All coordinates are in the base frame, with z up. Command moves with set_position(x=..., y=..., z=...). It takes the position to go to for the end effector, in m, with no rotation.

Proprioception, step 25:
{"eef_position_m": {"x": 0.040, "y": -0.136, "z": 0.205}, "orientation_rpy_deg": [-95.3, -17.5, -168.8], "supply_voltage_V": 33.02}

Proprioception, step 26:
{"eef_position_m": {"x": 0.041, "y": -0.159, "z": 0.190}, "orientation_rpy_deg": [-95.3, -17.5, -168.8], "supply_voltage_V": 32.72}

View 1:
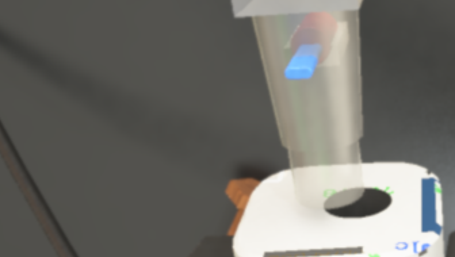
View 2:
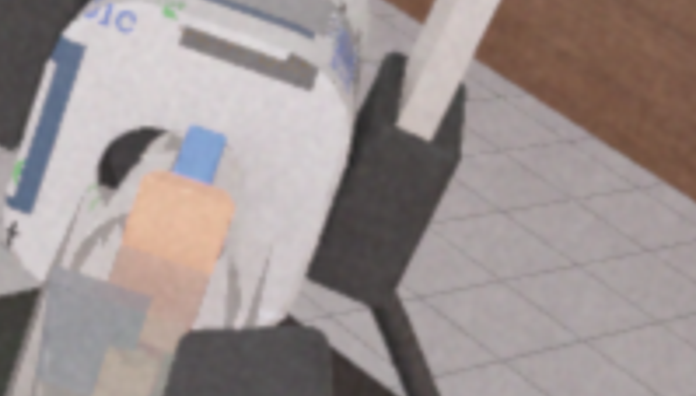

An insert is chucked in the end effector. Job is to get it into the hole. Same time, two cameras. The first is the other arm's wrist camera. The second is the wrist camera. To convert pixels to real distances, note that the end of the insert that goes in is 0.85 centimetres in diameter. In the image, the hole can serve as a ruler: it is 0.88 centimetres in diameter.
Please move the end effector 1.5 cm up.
set_position(x=0.041, y=-0.159, z=0.205)
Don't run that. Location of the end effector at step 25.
{"x": 0.040, "y": -0.136, "z": 0.205}
